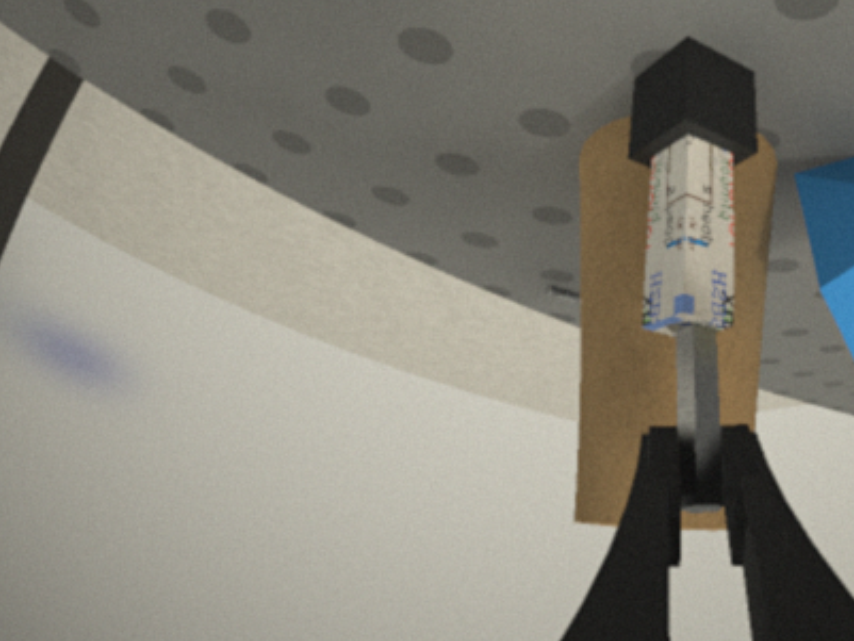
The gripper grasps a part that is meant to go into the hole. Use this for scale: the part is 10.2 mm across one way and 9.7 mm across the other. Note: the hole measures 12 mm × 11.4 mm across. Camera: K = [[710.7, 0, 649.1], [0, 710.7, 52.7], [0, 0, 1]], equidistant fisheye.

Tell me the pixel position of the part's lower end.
(697, 332)

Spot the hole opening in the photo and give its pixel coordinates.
(687, 328)

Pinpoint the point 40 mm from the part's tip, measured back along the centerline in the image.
(701, 485)

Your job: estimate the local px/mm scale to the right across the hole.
3.9

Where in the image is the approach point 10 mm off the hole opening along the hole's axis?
(685, 365)

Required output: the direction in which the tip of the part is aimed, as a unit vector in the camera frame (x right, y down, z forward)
[0.01, -0.67, 0.74]

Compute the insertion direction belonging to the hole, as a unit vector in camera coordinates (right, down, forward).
[0.05, -0.77, 0.63]

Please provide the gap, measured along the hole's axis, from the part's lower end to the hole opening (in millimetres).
1.6 mm

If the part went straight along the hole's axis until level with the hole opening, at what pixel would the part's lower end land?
(697, 326)

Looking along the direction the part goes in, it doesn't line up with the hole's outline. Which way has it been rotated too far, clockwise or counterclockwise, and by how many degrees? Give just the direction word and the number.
counterclockwise 16

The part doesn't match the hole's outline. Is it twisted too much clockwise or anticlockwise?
anticlockwise

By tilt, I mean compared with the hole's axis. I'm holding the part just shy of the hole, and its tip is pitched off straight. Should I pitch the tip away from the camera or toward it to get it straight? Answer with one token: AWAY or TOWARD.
TOWARD

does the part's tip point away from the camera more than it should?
yes

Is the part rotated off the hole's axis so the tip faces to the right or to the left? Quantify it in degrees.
Left, 3°

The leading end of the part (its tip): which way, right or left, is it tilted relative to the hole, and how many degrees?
Left, 3°

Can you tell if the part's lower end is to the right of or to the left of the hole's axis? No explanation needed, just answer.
Right

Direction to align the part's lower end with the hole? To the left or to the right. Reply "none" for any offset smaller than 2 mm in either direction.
Left
